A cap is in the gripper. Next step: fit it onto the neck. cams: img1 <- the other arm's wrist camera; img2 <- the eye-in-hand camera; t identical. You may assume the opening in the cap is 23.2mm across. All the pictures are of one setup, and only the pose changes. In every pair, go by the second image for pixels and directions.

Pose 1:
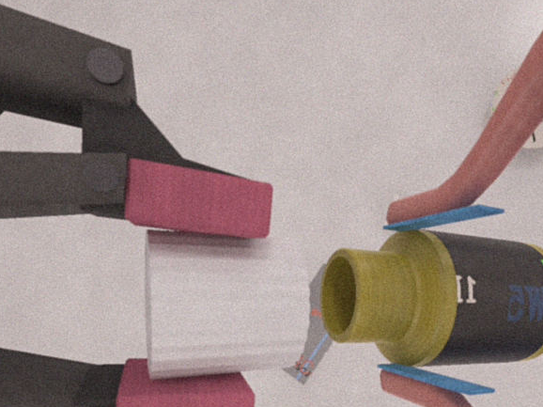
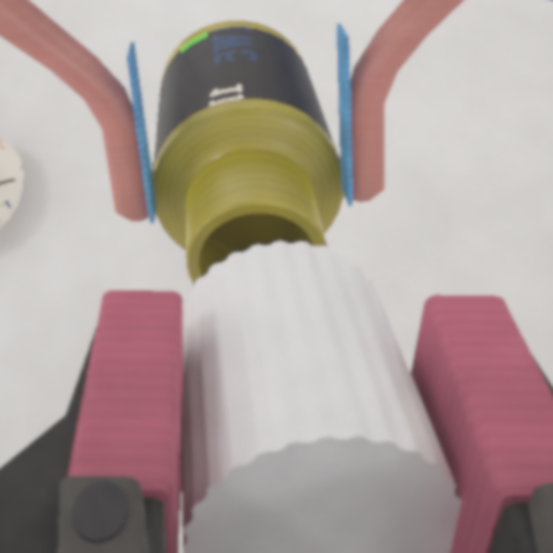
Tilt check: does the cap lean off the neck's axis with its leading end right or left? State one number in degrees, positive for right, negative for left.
-2
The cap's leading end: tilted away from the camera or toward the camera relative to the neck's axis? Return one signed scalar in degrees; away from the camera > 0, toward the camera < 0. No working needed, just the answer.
+1
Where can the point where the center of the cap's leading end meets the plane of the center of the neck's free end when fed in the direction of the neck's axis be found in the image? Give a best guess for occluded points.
[270, 261]
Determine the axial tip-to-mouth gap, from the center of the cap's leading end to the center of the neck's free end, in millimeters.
13 mm

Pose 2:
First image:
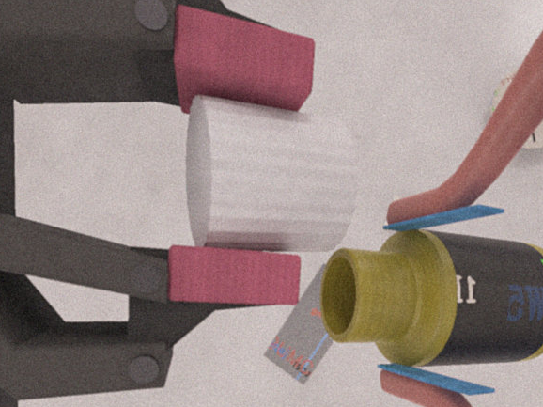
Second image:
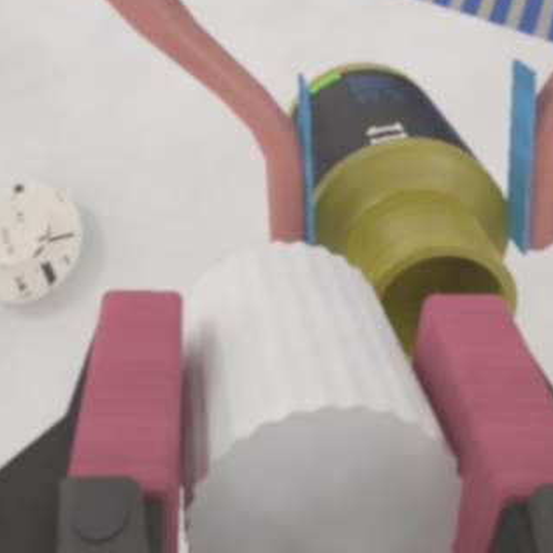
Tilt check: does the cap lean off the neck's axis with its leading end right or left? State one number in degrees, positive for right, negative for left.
-5
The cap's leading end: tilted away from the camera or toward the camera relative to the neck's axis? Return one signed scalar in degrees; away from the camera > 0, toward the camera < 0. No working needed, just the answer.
+1
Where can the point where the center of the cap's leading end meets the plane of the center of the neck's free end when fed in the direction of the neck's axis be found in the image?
[276, 309]
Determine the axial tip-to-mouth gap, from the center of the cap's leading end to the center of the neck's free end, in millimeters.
5 mm

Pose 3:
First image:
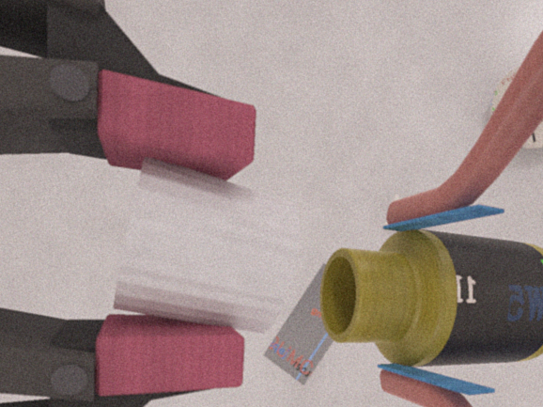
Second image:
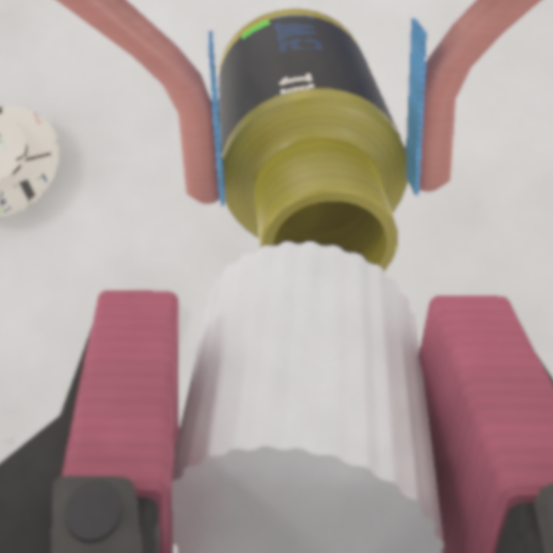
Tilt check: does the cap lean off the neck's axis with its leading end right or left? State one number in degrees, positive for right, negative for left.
+10
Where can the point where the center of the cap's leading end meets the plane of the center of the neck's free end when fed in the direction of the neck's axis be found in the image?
[295, 240]
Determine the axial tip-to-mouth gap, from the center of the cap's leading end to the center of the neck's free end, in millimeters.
16 mm

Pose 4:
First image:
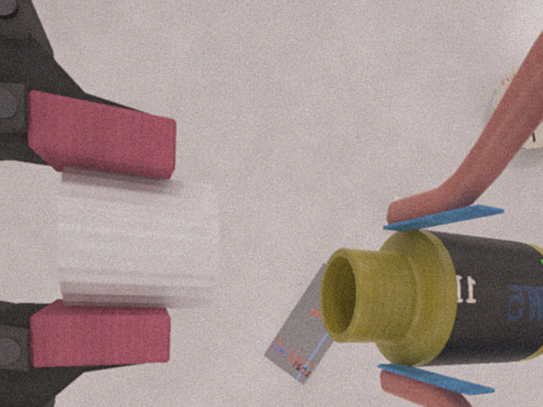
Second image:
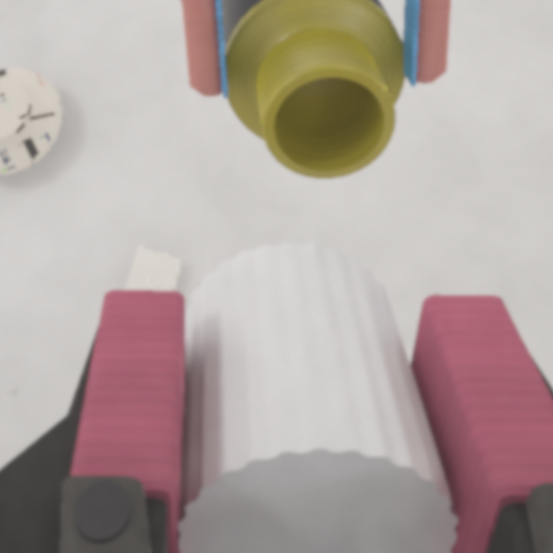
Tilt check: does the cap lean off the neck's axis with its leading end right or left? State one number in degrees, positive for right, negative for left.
0
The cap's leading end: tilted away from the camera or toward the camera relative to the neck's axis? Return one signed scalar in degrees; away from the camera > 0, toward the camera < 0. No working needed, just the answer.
0
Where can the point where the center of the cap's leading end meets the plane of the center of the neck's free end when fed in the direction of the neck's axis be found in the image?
[272, 197]
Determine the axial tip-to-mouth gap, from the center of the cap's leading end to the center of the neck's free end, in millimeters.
27 mm

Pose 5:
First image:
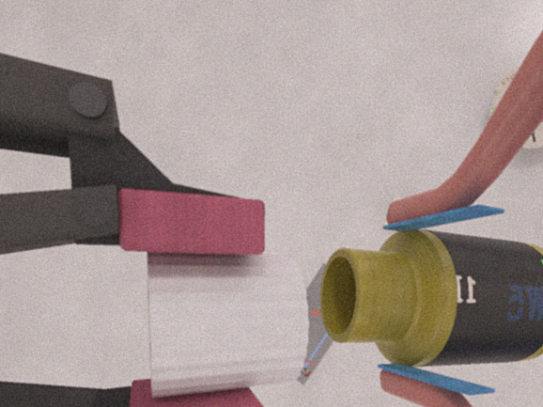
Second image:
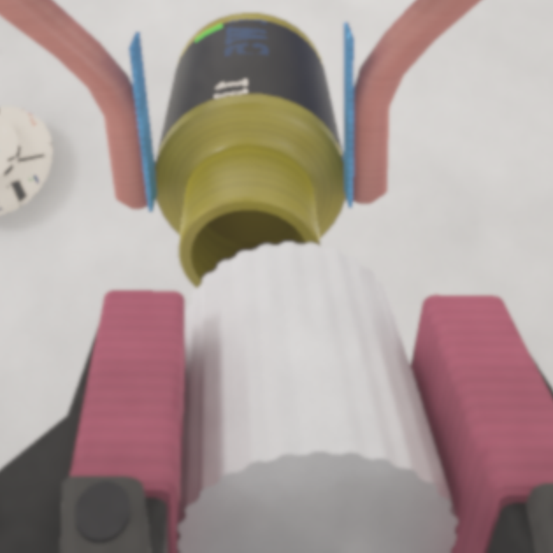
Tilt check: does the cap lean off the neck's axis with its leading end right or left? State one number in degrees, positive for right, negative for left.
-3
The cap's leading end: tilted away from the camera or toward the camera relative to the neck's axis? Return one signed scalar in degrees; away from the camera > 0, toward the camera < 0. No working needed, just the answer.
-1
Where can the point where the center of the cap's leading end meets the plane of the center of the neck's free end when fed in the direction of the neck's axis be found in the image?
[284, 259]
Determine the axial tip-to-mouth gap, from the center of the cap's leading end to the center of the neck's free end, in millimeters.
12 mm
